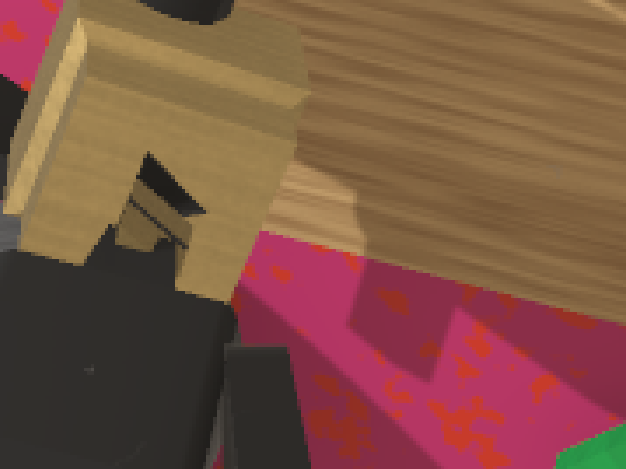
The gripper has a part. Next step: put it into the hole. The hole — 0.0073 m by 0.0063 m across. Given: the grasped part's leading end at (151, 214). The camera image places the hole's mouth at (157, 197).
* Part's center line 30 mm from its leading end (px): (81, 421)
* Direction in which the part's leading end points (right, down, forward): [0.14, -0.32, 0.94]
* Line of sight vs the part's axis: 31°
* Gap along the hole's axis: 6 mm
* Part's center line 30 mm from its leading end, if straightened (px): (156, 430)
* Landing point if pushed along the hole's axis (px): (150, 181)

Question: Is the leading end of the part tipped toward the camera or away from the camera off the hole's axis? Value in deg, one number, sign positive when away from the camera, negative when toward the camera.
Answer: 1

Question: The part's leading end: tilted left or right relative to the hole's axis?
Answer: Right

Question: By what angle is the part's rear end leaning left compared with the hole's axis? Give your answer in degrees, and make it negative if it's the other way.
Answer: 10

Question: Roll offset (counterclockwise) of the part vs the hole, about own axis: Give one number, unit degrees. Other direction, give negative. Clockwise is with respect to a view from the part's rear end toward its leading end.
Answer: 9

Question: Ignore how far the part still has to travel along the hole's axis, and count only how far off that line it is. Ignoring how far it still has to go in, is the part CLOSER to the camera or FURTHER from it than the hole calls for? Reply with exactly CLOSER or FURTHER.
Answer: CLOSER

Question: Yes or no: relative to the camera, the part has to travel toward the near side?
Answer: No
